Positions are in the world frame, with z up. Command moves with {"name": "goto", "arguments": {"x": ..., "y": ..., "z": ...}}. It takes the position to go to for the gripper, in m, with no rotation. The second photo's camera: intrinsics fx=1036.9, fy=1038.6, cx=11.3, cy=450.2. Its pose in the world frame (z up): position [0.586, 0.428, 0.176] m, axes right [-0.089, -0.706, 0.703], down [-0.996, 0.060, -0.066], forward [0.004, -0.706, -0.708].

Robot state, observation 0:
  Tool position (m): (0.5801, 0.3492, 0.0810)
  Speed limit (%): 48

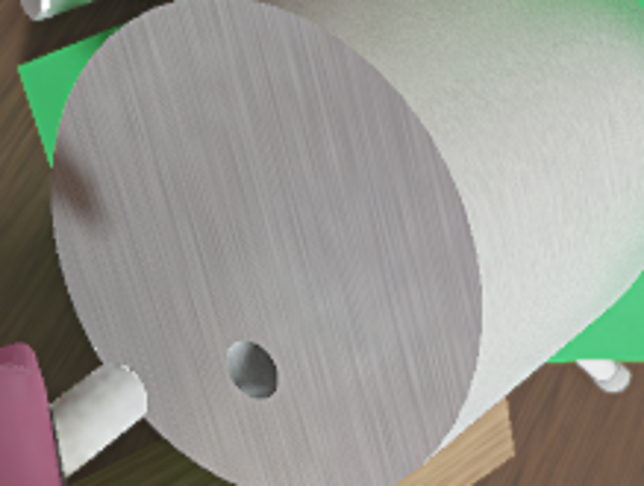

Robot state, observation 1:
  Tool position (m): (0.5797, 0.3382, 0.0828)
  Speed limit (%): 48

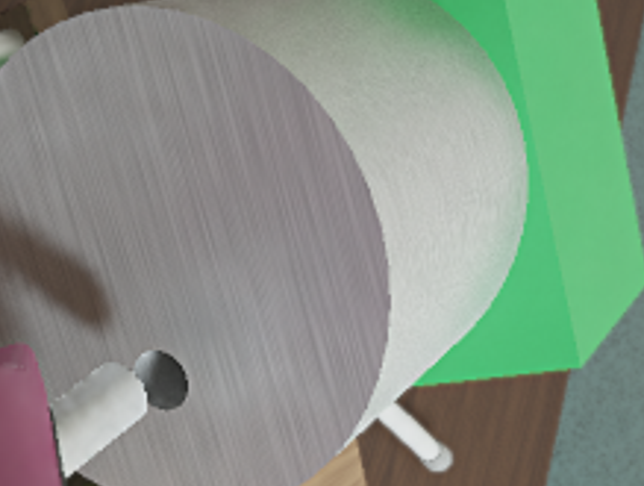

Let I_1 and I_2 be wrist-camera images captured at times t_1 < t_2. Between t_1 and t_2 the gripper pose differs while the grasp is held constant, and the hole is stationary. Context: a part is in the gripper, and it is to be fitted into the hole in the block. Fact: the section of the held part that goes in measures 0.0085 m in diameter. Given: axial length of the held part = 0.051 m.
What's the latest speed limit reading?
48%

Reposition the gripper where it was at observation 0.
{"name": "goto", "arguments": {"x": 0.5801, "y": 0.3492, "z": 0.0810}}
